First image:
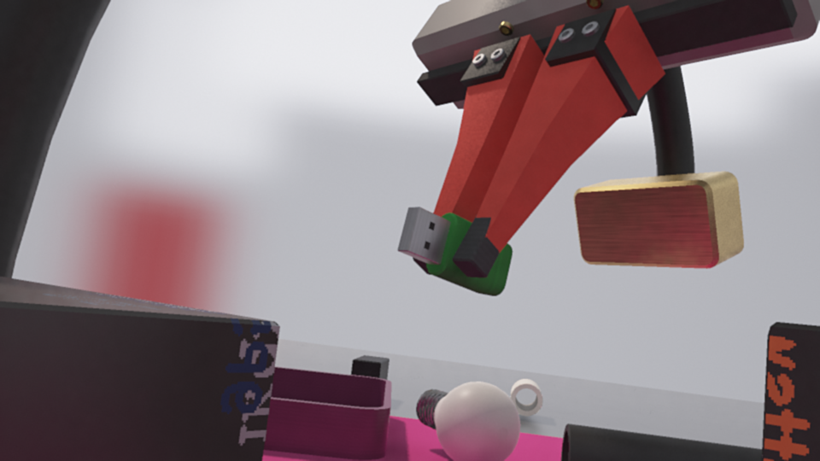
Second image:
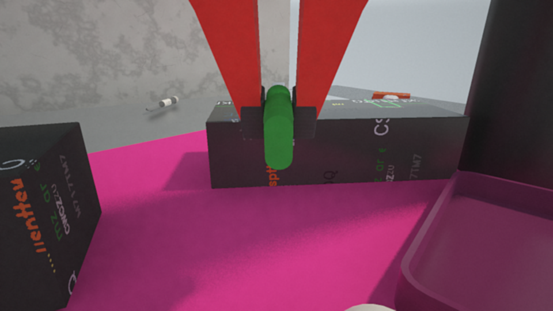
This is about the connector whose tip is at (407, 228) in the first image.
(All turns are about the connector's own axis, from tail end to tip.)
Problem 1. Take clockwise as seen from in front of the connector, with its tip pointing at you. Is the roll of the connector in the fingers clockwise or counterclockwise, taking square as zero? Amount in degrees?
1 deg clockwise
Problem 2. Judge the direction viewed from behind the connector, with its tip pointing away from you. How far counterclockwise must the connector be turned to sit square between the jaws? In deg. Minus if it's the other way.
-1
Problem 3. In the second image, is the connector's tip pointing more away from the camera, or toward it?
away
